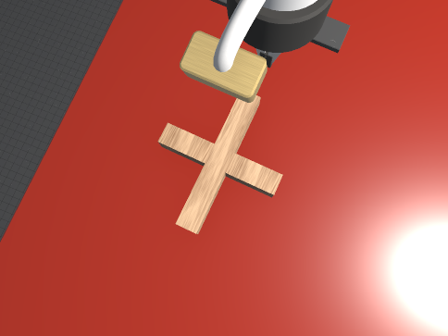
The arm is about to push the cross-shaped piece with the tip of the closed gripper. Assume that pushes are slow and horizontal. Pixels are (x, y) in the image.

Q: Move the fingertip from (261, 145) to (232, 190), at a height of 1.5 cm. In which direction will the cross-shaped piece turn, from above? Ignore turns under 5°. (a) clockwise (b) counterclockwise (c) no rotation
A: a

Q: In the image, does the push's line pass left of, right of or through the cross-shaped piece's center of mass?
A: Right of it

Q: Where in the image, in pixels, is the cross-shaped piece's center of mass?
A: (220, 160)

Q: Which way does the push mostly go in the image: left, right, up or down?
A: down
